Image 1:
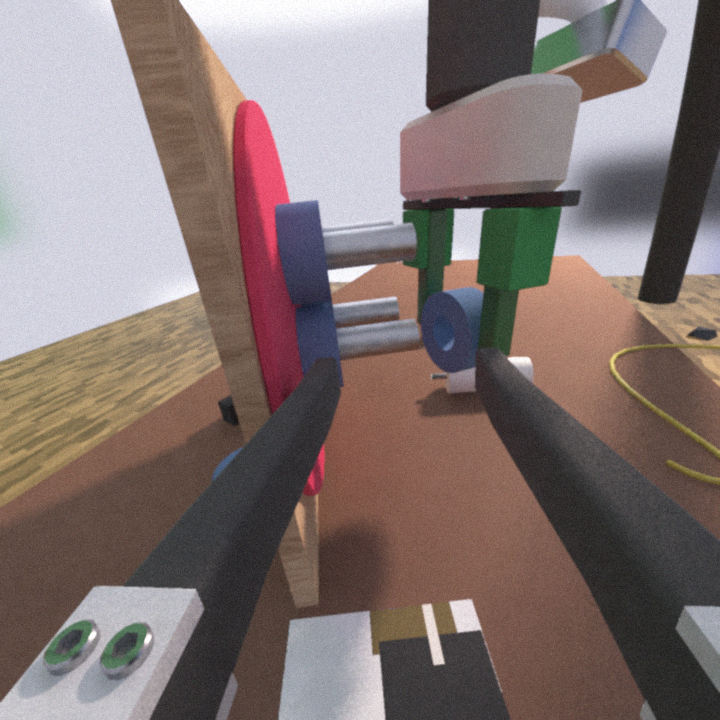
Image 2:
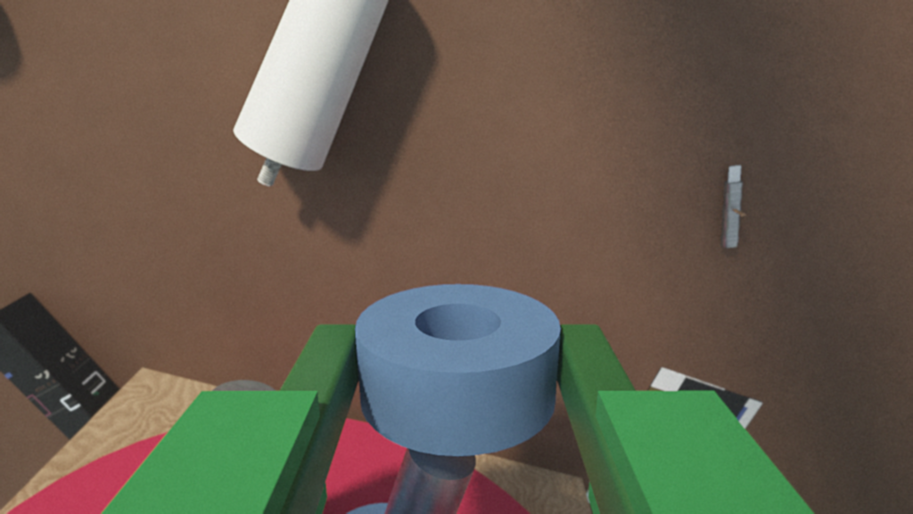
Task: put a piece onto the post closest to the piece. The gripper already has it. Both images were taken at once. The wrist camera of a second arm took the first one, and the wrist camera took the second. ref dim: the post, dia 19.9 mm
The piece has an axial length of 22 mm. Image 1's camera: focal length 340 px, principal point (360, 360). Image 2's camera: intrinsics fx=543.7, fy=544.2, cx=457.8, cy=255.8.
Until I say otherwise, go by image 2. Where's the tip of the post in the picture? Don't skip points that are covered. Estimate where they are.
(442, 452)
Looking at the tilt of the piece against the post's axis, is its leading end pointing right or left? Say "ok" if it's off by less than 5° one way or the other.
Right
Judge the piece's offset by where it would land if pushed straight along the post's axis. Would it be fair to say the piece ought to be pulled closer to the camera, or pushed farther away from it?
pulled
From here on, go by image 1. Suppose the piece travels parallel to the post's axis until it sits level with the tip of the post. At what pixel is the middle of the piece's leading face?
(414, 337)
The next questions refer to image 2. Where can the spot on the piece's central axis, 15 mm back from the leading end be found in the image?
(457, 343)
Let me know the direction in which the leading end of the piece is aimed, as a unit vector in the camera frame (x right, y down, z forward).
[0.00, 0.95, 0.31]
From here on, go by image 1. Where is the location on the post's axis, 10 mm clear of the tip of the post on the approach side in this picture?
(430, 332)
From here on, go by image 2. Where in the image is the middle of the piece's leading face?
(457, 393)
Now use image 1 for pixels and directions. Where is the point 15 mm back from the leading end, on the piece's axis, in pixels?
(462, 329)
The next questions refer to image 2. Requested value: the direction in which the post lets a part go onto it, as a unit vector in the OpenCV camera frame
[-0.29, 0.89, 0.35]
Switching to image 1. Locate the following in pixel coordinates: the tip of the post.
(415, 334)
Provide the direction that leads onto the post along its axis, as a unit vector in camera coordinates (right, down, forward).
[-0.99, 0.14, -0.06]
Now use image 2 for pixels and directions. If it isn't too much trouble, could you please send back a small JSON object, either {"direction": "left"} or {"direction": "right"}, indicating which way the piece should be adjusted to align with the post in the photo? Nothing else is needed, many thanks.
{"direction": "right"}
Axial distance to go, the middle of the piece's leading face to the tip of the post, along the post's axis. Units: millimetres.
18.6 mm
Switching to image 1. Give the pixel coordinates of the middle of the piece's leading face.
(443, 333)
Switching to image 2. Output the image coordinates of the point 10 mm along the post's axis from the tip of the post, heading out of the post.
(452, 424)
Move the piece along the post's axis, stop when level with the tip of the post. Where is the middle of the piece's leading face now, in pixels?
(438, 445)
